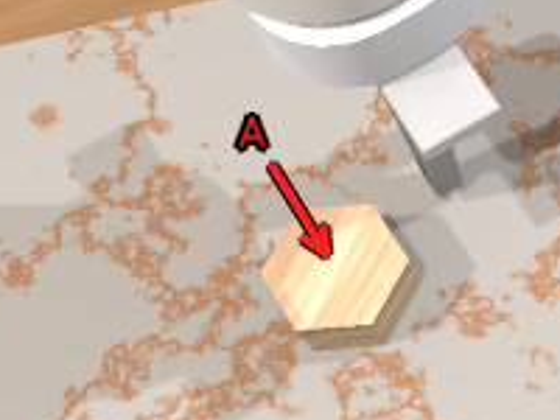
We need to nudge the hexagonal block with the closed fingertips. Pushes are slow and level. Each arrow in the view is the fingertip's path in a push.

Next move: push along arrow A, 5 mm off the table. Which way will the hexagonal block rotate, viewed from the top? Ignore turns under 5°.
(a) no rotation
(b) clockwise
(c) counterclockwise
a
